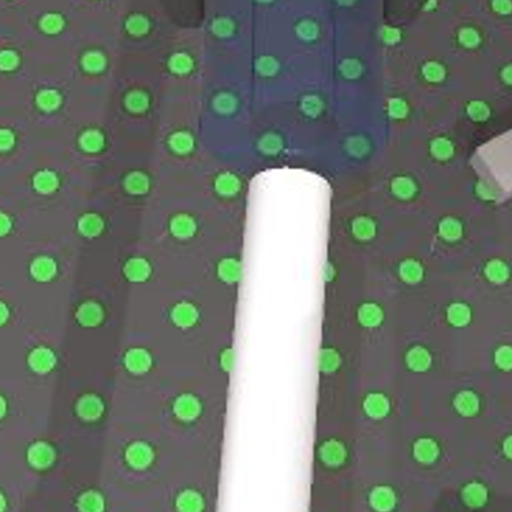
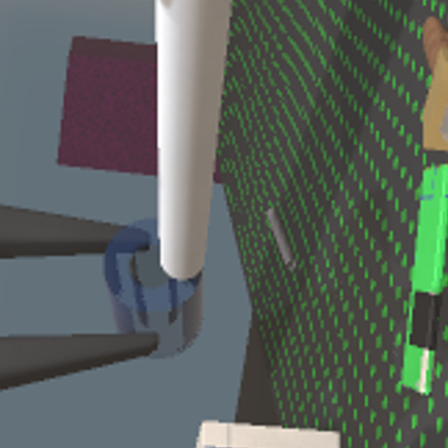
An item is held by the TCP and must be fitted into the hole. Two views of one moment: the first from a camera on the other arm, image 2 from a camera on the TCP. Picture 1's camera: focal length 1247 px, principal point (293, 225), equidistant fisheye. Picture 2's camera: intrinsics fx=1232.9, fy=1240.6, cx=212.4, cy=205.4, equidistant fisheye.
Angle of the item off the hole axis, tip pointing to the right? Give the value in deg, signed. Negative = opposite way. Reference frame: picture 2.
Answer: -1
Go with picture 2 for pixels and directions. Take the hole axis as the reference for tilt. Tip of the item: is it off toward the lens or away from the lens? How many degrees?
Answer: Away from the lens, 4°
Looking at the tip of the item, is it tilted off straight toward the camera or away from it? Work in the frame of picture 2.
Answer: Away
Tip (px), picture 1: (290, 189)
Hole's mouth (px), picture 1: (293, 131)
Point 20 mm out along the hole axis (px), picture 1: (293, 319)
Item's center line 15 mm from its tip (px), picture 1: (278, 328)
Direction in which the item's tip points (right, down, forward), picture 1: [0.07, -0.88, 0.47]
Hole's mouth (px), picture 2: (152, 264)
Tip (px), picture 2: (182, 257)
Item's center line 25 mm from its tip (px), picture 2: (184, 215)
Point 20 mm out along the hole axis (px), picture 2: (148, 224)
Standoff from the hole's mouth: 3 mm
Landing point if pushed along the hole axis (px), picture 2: (182, 263)
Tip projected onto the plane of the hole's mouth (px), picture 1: (290, 162)
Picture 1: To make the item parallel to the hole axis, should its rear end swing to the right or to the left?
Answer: Right
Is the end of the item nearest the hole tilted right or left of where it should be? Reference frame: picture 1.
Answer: right
